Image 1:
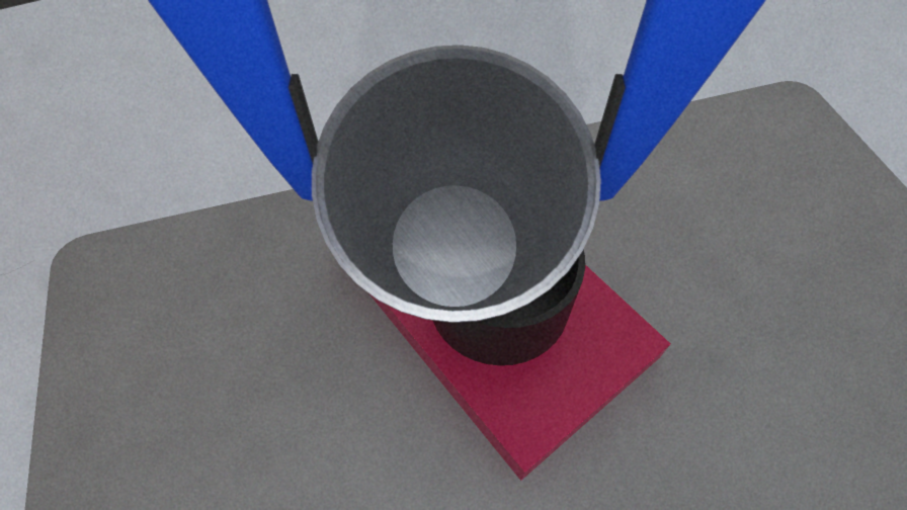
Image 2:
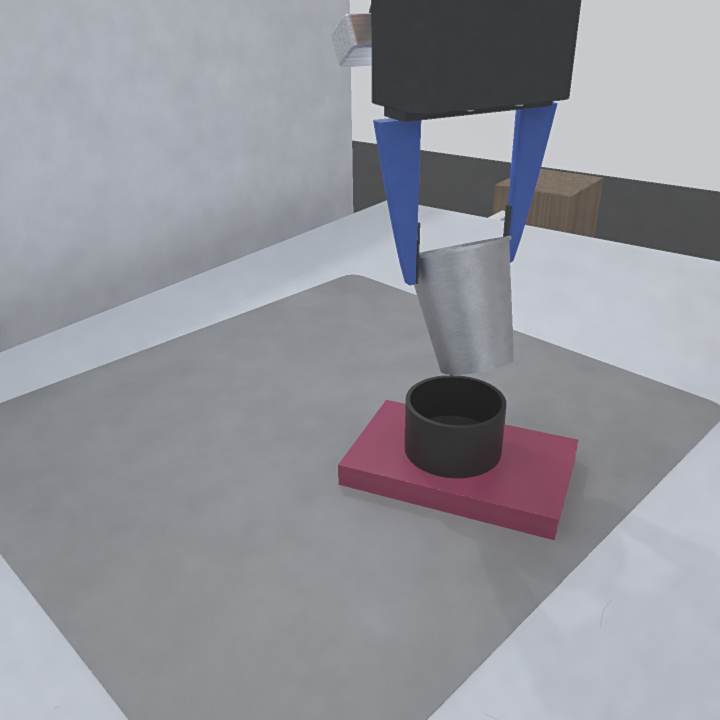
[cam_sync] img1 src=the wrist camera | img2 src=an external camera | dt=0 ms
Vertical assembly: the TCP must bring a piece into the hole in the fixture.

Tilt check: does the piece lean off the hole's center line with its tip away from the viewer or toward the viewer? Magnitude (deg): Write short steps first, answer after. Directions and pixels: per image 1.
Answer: Tip at (454, 245)
50 mm back along its center line: (455, 209)
If it were straight, that would be at (453, 154)
The difference has a component of 47.0 px toward the viewer
At about 2.58 px/mm, that's 47.0 / 2.58 = 18.2 mm
Its top leans asin(18.2 / 50) = 21° that way, so its tip points away from the viewer
Answer: away, 21 degrees

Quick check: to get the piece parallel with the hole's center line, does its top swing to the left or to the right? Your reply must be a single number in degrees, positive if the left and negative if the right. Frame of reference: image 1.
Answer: 2

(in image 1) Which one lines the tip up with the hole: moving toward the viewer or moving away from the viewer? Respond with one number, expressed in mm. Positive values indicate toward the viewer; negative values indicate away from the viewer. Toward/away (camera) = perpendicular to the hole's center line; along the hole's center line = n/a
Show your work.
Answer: Image 1: tip at (454, 245), hole at (505, 255)
Image 2: tip at (476, 365), hole at (455, 399)
Let g be the gap along the axis, d the offset away from image 1's camera, and s the offset to the right in image 1
s ≈ -20.3 mm
In image 1 it looks 1.1 mm out along the axis: 0.54 g + 0.84 d + 0.07 s = 1.1
In image 2 it looks 24.1 mm out along the axis: 0.85 g - 0.44 d - 0.28 s = 24.1
Solving: g = 17.4 mm, d = -8.2 mm
Answer: -8.2

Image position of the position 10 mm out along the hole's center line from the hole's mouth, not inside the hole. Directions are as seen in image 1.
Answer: (506, 241)

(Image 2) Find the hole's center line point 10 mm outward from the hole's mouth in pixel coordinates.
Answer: (456, 386)

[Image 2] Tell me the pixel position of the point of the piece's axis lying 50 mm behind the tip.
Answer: (464, 291)

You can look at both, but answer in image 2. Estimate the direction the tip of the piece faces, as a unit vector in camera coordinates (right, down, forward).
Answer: [0.19, 0.97, 0.17]

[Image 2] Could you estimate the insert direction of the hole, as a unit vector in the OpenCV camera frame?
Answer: [0.01, 0.88, 0.48]

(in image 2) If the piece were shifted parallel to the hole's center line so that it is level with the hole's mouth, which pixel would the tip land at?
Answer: (475, 387)

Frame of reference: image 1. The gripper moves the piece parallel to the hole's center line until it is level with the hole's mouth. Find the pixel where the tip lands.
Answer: (454, 268)
